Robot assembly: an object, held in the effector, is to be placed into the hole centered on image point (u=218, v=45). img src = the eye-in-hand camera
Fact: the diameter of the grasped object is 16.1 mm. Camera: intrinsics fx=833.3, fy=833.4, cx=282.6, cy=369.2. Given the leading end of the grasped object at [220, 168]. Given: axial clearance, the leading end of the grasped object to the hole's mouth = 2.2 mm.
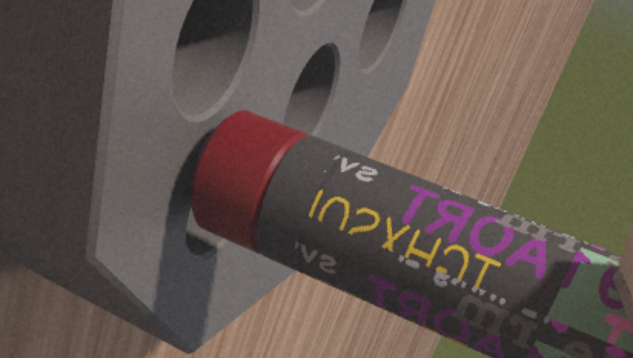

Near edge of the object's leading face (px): [196, 161]
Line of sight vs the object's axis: 64 deg
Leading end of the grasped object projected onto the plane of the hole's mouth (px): [206, 162]
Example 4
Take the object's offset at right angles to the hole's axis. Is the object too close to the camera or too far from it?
Too far
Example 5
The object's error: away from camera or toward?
Away from the camera.
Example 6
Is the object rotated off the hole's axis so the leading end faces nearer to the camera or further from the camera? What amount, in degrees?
Further, 1 deg
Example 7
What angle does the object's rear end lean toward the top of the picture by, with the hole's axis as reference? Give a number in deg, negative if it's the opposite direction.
2
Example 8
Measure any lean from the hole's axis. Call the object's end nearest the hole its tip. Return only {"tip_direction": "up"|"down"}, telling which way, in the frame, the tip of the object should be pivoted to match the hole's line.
{"tip_direction": "up"}
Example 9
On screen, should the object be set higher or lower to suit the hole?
higher
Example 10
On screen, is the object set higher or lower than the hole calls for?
lower
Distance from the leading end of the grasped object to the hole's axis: 15.8 mm
